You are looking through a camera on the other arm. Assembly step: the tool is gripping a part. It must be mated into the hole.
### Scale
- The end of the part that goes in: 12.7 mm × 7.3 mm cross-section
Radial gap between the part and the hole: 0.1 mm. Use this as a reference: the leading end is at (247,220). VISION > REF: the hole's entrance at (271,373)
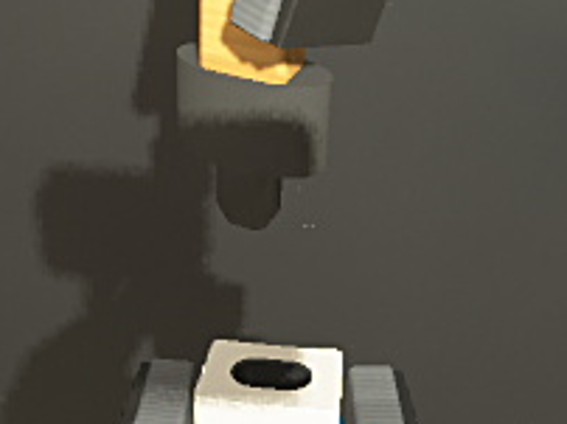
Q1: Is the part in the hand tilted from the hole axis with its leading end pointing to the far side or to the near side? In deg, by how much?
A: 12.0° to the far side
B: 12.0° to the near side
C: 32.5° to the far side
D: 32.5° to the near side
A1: A

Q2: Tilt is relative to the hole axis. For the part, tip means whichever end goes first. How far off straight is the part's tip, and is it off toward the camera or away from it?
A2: 12.0°, away from the camera

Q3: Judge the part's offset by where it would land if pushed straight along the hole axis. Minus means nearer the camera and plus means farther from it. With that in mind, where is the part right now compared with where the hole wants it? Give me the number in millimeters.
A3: +25 mm

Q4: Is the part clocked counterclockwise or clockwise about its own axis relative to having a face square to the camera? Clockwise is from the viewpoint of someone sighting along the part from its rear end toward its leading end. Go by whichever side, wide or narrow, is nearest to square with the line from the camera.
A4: Clockwise

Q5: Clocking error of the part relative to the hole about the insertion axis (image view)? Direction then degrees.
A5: CW 14.8 deg

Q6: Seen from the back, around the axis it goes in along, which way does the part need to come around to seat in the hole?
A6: Counterclockwise

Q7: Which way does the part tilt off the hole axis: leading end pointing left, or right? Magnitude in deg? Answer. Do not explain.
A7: 0.5° left

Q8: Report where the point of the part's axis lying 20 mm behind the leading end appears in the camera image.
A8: (249,134)

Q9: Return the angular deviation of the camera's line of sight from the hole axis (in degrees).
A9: 50.9

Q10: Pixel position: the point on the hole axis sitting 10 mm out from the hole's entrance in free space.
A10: (273,329)

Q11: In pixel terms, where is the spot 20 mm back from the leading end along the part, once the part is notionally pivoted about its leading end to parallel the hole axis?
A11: (249,125)

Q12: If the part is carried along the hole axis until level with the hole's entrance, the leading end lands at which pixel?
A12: (245,298)
